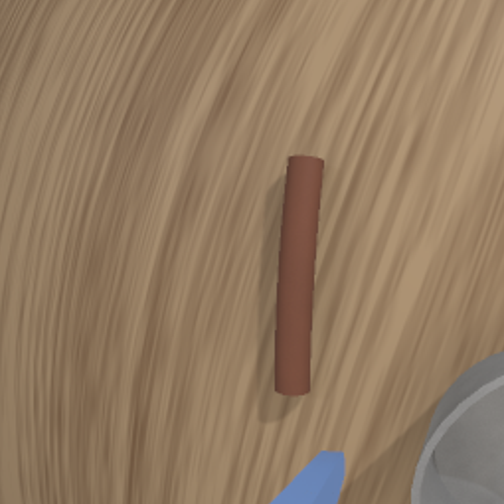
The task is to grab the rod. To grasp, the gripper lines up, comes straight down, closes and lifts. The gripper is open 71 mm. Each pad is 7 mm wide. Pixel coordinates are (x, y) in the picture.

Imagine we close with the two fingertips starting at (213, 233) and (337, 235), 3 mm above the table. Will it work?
Yes.
